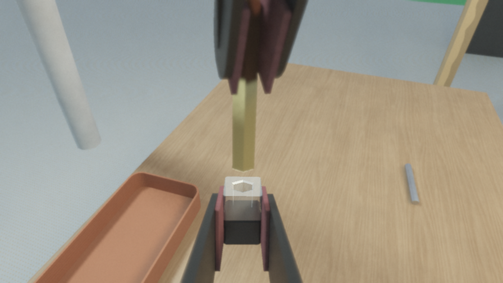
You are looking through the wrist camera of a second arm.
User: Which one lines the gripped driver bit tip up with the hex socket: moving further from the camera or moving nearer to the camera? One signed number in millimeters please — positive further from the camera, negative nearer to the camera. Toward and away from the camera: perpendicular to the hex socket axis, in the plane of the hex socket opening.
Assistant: 18.2

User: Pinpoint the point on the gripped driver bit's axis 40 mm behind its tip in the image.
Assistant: (245, 46)

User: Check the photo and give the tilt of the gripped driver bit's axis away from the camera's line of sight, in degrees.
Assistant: 60°

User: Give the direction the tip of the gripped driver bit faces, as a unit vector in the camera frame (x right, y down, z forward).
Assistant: [-0.03, 0.90, 0.42]

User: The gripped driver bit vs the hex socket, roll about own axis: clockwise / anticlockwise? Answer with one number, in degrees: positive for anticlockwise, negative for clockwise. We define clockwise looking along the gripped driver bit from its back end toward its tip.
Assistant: 1

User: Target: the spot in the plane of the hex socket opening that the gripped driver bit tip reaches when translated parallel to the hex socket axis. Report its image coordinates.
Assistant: (242, 209)

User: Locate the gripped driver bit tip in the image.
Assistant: (243, 166)

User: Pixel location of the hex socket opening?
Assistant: (242, 185)

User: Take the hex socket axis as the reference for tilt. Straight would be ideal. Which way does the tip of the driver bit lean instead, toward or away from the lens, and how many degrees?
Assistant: Away from the lens, 5°
